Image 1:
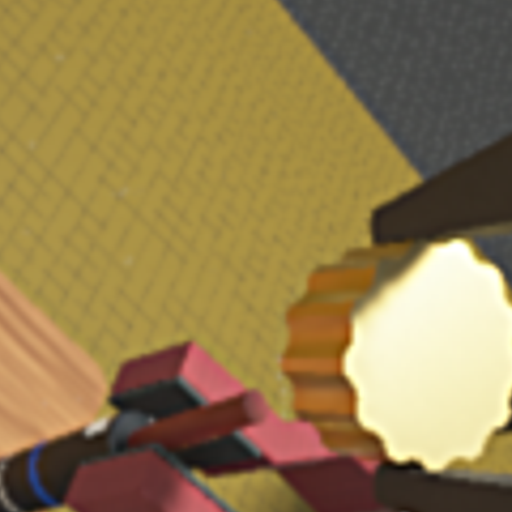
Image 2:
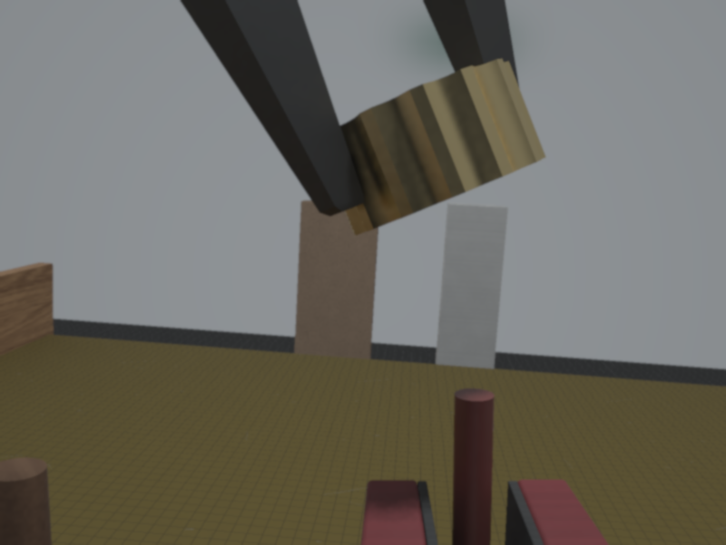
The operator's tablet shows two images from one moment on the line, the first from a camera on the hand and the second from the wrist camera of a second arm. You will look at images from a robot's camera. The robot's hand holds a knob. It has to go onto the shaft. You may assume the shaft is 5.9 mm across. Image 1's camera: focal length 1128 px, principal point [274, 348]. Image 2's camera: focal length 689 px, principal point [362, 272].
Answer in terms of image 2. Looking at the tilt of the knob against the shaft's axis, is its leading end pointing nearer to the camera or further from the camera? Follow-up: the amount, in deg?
1° nearer

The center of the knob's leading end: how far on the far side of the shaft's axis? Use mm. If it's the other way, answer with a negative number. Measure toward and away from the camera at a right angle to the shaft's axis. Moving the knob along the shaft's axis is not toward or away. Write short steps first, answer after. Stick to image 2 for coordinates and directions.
Image 2: leading end at [448, 197], shaft at [474, 394]
Image 1: leading end at [369, 354], shaft at [256, 406]
Let g be the gap along the axis, d the offset away from image 2's camera, and s the offset to the right in image 2
s ≈ -4.4 mm
In image 2 it looks 29.1 mm out along the axis: 0.95 g + 0.32 d + 0.01 s = 29.1
In image 1 it looks -2.0 mm across the axis (down is positive): -0.83 d - 0.56 s = -2.0
Solving: g = 28.9 mm, d = 5.4 mm
Answer: 5.4

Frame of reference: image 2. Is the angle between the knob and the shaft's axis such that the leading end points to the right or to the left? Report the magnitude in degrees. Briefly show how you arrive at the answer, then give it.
Leading end at [448, 197]
10 mm back along its center line: [423, 135]
If it were straight, that would be at [449, 129]
The difference has a component of 25.7 px to the left
At about 6.72 px/mm, that's 25.7 / 6.72 = 3.8 mm
Its rear end leans asin(3.8 / 10) = 22° that way, so its leading end points to the right
Answer: 22° right
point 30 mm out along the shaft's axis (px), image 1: [403, 357]
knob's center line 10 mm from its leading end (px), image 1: [414, 354]
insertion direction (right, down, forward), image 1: [-0.73, 0.27, 0.63]
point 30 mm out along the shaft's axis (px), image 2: [478, 191]
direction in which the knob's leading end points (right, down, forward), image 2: [0.38, 0.92, 0.07]
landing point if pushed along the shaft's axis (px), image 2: [445, 382]
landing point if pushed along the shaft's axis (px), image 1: [226, 403]

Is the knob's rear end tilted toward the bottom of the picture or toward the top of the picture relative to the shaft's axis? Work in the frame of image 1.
down
